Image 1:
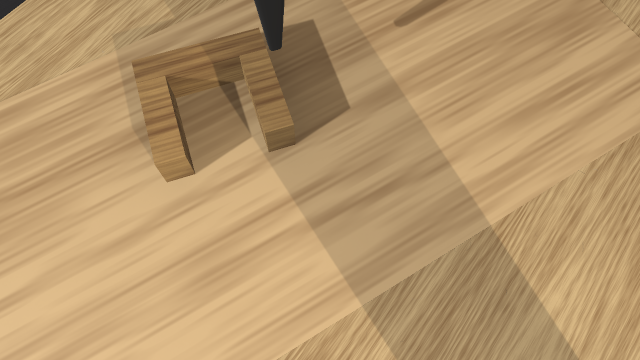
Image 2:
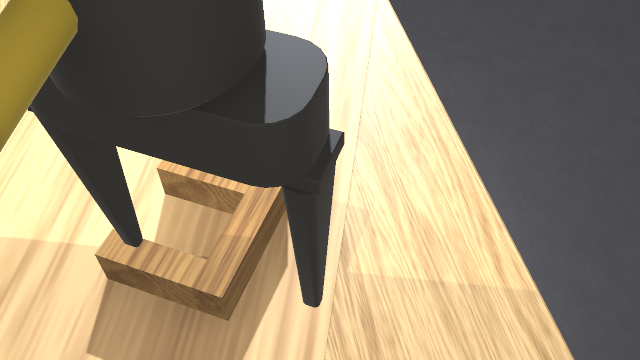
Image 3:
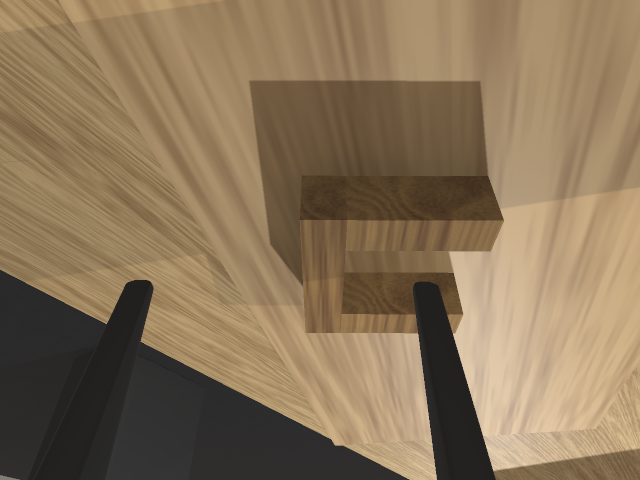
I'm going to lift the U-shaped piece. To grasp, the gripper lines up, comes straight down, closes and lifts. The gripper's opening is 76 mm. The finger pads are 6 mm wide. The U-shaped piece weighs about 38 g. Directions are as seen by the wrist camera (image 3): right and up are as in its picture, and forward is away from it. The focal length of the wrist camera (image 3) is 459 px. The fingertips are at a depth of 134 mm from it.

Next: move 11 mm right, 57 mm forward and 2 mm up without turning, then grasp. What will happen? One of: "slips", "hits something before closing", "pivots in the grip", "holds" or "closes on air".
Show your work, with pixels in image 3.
Open fingertips: (228, 267) and (411, 268)
Their height above the table: 11 mm
Way in: clear.
The fingers overlap it by 12 mm from their tips.
Width at the pads: 15 mm
Once gripped, the pads press on it head-on.
Weight: about 38 g
Center of mass: (371, 263), 20 mm horizontally from the middle of where it's gripped
The pads can hold that.
Answer: holds

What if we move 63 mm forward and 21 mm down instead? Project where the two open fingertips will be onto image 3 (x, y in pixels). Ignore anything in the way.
(206, 318) and (383, 319)

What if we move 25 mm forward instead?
(179, 277) and (398, 279)

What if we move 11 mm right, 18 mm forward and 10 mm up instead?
(204, 248) and (433, 249)

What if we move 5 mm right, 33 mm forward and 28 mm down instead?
(198, 352) and (407, 354)

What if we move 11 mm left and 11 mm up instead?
(113, 248) and (374, 250)

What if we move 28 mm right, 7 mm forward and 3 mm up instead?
(250, 272) and (498, 274)

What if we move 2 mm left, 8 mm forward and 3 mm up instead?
(156, 274) and (401, 275)
